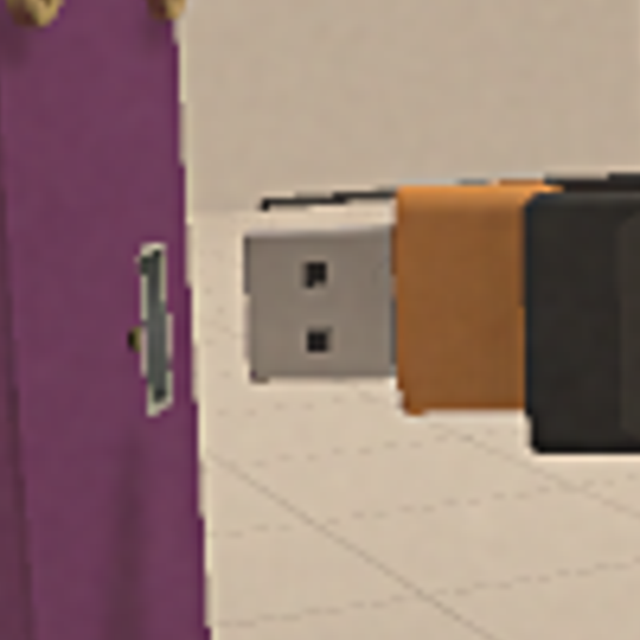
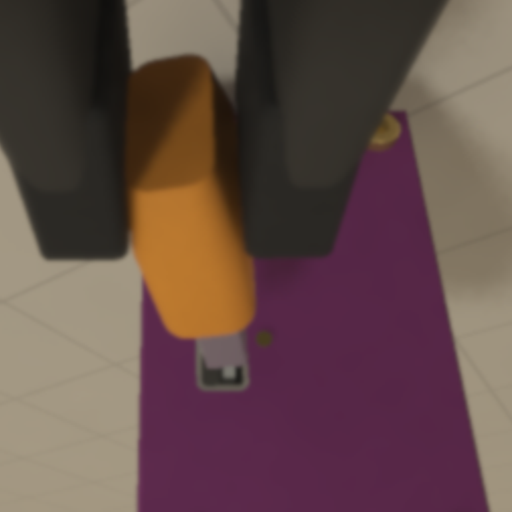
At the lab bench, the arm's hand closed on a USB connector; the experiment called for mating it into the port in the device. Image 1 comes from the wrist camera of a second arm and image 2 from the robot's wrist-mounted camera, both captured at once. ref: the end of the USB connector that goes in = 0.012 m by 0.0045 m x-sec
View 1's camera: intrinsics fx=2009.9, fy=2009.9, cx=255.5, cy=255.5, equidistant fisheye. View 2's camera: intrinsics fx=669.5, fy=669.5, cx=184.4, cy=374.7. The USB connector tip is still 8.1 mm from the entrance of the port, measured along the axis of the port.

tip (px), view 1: [248, 305]
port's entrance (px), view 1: [155, 327]
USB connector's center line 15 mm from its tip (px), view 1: [434, 299]
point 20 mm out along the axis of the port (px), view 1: [393, 327]
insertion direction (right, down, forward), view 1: [-0.96, 0.01, 0.29]
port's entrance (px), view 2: [221, 340]
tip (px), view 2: [225, 320]
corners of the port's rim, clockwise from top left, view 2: [199, 297], [239, 297], [243, 385], [201, 386]
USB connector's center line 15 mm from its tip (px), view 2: [202, 239]
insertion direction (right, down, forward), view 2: [0.01, 0.43, 0.90]
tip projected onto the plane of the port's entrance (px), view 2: [222, 353]
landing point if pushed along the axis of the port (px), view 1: [153, 305]
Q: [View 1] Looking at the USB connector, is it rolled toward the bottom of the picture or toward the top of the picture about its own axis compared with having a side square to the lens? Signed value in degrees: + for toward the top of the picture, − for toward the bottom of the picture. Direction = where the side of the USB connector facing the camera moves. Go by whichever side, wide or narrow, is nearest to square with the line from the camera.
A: -8.3
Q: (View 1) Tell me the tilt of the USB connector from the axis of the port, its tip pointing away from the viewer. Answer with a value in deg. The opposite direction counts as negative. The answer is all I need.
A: -10.6
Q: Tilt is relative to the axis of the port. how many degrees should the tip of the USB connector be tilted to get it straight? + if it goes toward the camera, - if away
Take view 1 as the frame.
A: -10.6°
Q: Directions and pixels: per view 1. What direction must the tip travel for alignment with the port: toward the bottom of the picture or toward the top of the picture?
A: down
